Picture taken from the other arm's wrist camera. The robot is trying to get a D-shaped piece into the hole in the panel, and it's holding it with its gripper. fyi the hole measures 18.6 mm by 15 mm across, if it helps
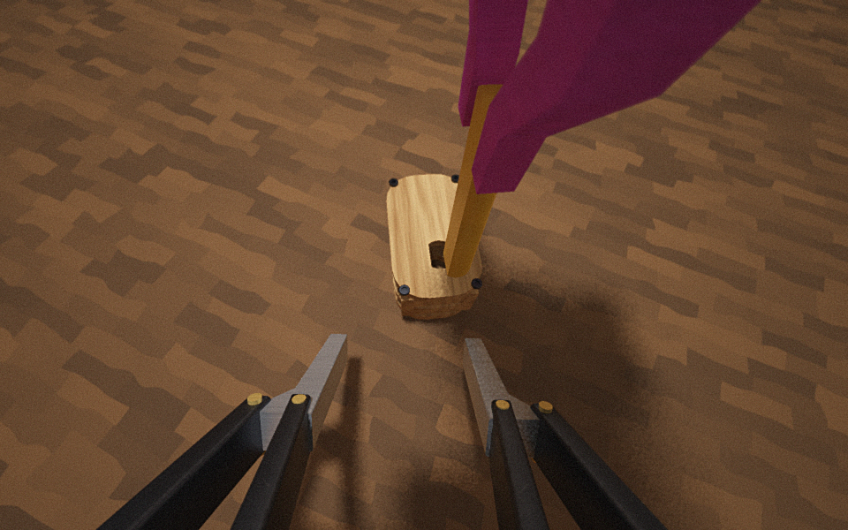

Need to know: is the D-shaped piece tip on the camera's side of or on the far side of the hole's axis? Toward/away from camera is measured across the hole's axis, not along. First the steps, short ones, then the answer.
Bottom at (454, 263), hole at (439, 254)
Gap along the axis ≈ 15.6 mm
Pushed straight in, it lands at (450, 275)
Its miss has a component of 17.7 px towards the camera
Scale that way ≈ 1.58 px/mm
Offset = 17.7 / 1.58 = 11.2 mm
Answer: Camera's side

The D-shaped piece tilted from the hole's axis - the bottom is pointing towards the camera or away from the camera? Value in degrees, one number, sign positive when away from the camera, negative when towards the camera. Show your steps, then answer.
If it were straight, the D-shaped piece would be seen about 27° from end-on
It's seen about 33° from end-on
Its top leans 33 - 27 = 6° away from the camera, so its bottom points towards the camera
Answer: -6

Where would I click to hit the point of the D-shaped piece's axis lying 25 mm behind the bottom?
(462, 234)

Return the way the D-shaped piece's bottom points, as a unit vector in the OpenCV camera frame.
[-0.05, 0.52, 0.85]

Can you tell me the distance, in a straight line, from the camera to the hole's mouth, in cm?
19.2 cm

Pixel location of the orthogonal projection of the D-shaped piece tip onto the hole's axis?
(442, 241)

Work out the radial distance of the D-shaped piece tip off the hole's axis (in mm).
14.4 mm
